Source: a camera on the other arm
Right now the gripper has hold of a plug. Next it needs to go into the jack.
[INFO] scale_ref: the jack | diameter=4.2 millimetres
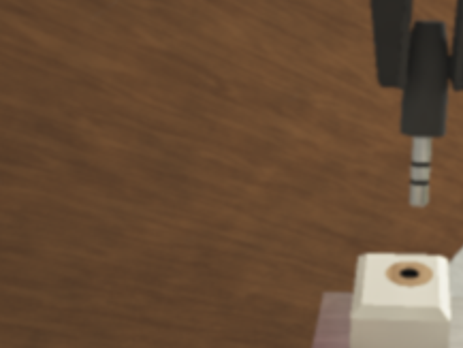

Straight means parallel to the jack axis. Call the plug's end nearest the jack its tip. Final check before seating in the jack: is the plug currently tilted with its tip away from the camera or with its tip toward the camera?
It is tilted with its tip 9° toward the camera.
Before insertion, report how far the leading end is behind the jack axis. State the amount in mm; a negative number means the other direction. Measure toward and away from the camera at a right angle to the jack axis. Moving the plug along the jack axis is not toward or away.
-4.3
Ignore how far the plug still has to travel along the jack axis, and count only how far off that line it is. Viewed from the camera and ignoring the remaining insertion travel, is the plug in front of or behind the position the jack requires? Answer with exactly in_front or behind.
in_front
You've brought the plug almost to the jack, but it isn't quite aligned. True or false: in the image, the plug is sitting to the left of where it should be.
False
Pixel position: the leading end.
[418, 204]
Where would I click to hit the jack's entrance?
[409, 273]
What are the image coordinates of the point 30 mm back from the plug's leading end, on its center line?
[428, 47]
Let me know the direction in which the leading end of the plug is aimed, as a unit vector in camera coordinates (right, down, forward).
[-0.06, 0.97, 0.24]
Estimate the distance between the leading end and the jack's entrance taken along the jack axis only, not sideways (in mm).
18.1 mm
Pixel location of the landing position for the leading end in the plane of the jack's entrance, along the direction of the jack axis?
[414, 285]
